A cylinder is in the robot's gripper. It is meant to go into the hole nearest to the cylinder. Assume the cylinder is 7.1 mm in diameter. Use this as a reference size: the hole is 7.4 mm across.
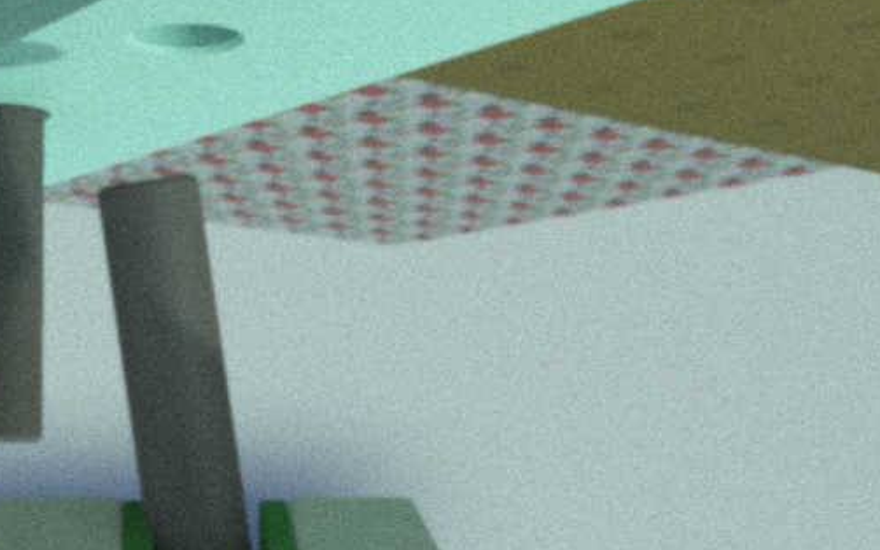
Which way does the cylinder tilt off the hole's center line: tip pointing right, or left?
left
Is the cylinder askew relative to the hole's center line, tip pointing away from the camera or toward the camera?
toward
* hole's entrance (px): [185, 40]
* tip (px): [146, 181]
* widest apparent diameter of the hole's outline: 105 px
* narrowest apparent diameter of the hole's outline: 29 px
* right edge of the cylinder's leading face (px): [197, 173]
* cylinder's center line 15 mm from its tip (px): [177, 394]
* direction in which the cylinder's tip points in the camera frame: [-0.15, -0.99, -0.02]
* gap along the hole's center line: 10.0 mm
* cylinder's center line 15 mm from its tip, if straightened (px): [147, 397]
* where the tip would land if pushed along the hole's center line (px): [146, 41]
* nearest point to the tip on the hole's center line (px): [186, 180]
